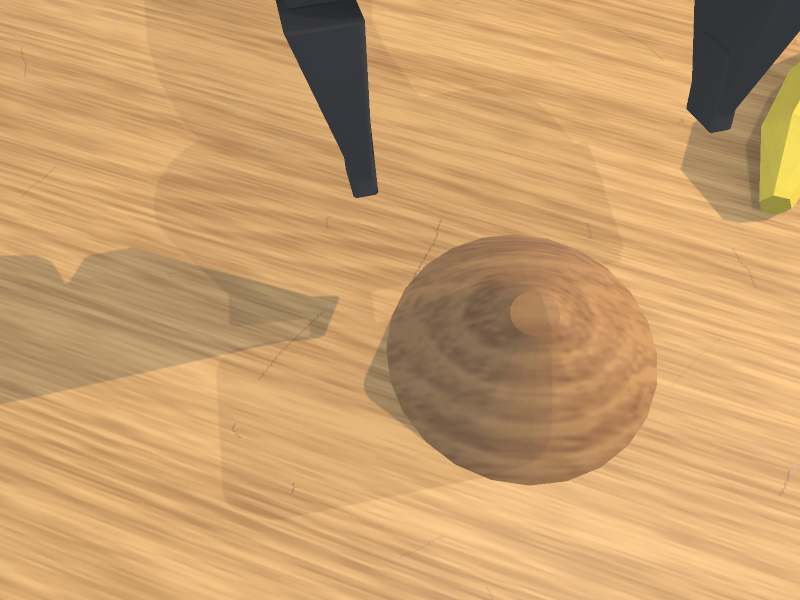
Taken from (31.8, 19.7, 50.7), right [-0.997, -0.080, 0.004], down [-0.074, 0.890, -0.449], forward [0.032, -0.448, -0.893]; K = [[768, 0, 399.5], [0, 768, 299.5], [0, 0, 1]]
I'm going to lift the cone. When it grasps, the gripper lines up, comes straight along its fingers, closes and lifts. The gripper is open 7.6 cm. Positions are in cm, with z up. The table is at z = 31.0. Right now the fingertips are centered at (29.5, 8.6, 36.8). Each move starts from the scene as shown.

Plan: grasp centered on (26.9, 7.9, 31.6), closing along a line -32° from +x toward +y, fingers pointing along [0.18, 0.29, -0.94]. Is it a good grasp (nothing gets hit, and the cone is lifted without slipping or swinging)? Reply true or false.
false

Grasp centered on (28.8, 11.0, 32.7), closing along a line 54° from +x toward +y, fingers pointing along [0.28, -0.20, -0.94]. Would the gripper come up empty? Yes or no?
Yes

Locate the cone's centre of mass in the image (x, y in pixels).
(525, 340)

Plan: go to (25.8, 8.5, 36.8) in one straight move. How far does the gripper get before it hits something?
All the way
